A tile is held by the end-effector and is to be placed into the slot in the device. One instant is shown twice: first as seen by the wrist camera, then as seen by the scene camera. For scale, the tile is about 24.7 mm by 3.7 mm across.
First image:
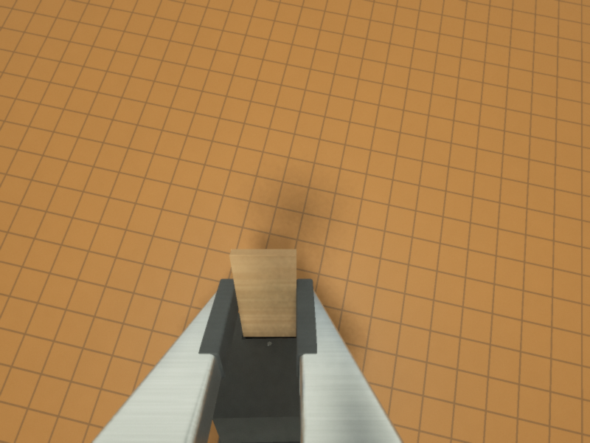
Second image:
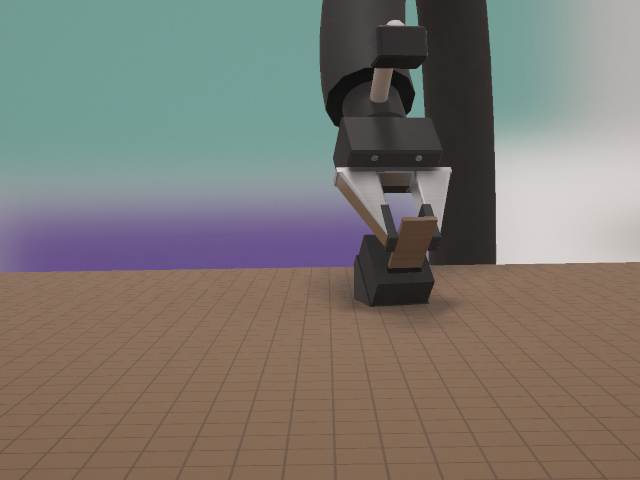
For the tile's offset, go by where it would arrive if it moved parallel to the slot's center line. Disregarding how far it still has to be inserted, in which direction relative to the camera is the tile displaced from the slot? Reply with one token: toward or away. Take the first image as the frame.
toward

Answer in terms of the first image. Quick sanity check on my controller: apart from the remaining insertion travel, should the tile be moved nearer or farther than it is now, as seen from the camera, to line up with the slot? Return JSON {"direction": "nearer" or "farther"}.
{"direction": "farther"}

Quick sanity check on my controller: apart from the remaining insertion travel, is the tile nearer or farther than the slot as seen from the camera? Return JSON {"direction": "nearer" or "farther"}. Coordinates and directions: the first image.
{"direction": "nearer"}
